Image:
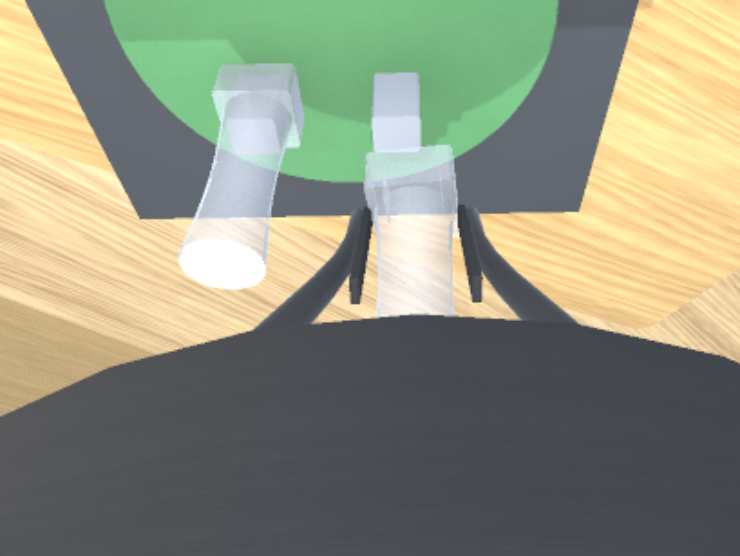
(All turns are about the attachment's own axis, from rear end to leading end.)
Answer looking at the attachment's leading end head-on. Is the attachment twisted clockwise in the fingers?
Yes
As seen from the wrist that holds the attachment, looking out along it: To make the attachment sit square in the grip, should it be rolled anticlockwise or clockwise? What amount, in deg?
Clockwise, 7°
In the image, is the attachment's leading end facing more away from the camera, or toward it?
Away
